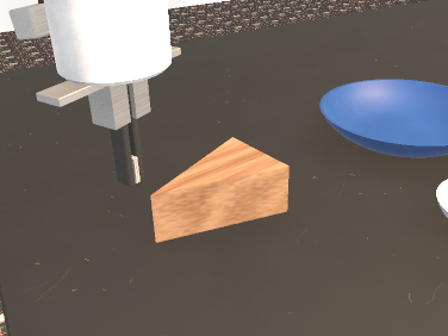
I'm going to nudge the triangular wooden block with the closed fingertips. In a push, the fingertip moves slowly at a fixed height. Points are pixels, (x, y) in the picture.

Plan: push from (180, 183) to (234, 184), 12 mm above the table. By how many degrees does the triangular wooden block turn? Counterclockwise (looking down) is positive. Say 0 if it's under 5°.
-19
